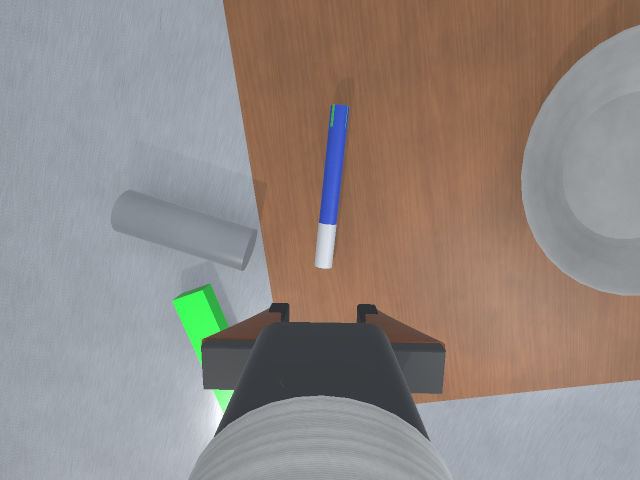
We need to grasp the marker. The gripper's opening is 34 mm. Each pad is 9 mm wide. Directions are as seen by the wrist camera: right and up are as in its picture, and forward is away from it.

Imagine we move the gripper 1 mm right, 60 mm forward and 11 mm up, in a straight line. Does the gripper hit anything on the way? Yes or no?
No

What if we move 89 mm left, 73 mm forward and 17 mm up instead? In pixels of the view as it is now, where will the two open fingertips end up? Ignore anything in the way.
[179, 266] and [224, 267]
